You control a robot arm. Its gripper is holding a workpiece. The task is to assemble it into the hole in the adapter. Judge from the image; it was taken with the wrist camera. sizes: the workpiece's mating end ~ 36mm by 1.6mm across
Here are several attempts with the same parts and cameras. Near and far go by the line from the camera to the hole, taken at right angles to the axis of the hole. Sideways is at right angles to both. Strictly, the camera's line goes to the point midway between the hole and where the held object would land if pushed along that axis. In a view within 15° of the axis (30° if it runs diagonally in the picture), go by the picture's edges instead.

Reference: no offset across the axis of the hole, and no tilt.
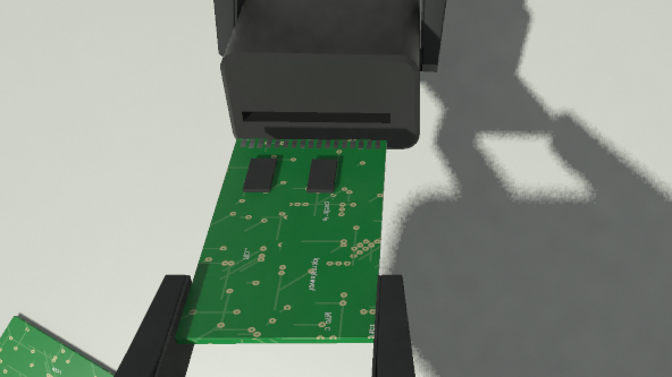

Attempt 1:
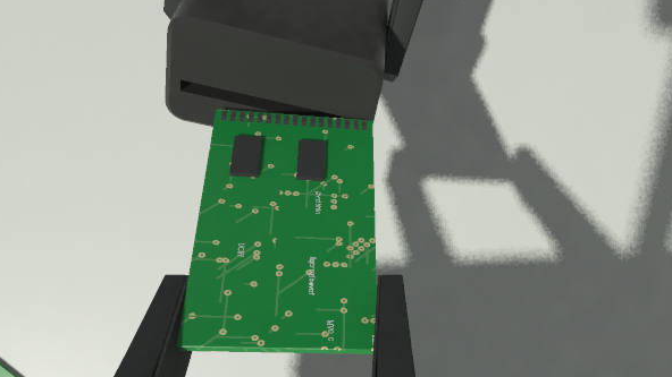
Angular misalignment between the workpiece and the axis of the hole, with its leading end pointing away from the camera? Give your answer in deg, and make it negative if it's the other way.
-7
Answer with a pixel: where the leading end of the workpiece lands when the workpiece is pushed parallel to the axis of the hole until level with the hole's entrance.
(296, 112)

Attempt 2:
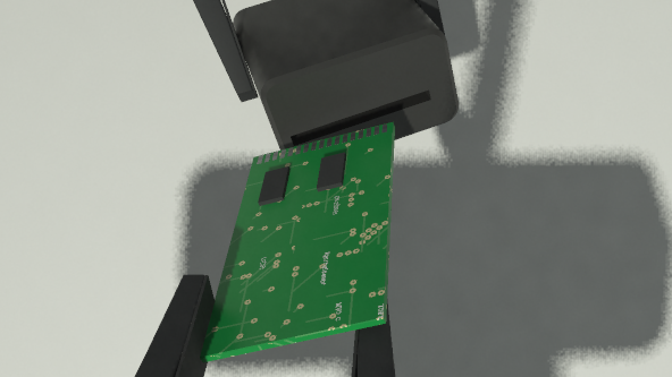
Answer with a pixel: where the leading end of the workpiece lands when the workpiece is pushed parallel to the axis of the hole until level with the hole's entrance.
(316, 127)

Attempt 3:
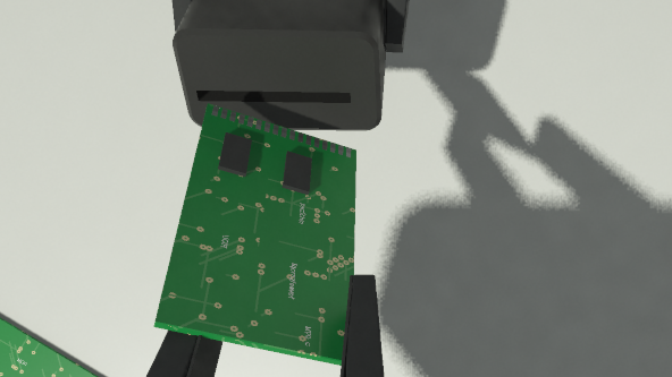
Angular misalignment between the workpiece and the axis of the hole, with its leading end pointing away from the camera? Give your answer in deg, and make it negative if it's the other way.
-3
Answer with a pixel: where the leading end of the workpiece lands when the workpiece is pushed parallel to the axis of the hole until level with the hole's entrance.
(289, 107)

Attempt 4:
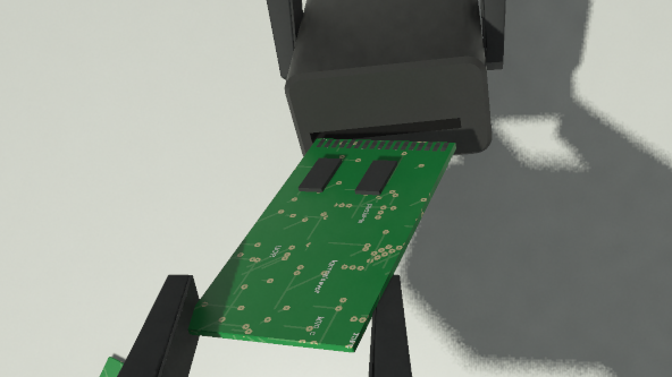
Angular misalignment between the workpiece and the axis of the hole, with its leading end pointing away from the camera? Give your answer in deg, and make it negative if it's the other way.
-3
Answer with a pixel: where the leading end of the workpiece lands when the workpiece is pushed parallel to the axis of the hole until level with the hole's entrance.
(386, 130)

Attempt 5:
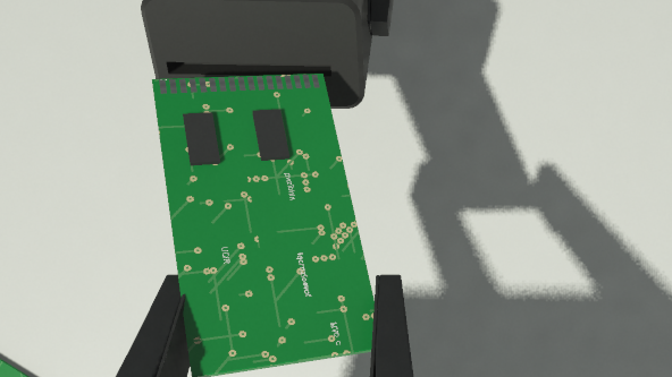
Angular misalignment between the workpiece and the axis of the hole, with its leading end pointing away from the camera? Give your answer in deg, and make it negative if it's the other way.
-21
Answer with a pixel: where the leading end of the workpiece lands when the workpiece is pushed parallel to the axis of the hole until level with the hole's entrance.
(249, 58)

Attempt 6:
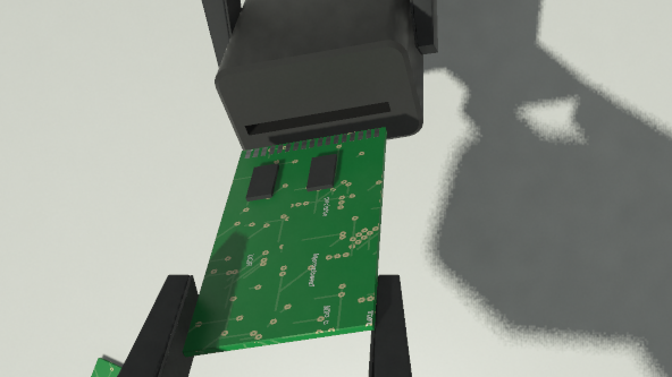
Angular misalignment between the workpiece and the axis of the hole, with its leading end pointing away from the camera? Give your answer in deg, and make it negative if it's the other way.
0
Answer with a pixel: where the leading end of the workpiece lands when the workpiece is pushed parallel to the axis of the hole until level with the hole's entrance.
(318, 119)

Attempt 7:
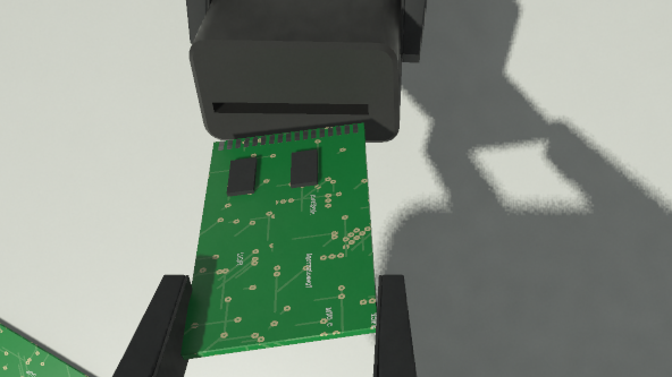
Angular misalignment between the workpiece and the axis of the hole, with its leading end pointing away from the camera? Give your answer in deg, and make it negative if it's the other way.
-1
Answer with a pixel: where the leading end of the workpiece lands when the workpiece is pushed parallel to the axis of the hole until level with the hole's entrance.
(292, 122)
